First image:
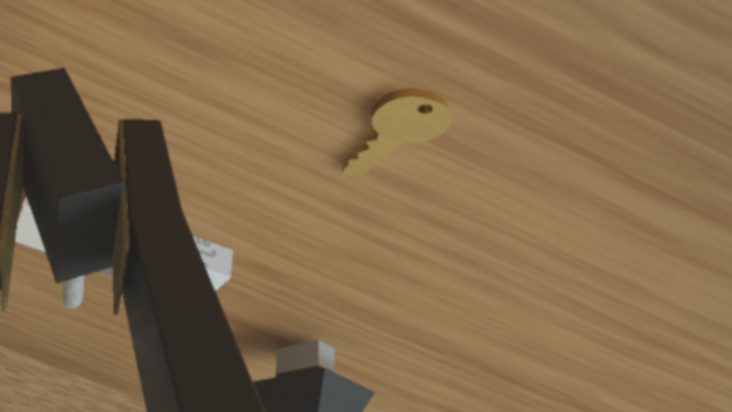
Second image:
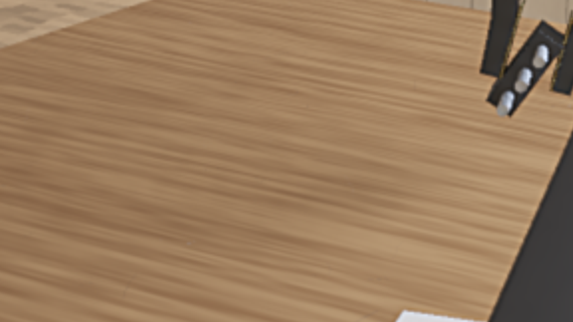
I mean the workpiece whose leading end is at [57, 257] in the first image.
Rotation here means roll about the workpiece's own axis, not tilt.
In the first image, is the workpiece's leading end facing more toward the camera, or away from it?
away
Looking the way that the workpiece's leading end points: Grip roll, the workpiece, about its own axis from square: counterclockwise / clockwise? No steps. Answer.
counterclockwise
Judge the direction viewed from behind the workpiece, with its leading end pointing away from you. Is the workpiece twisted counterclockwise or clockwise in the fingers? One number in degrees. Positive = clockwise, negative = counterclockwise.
-21
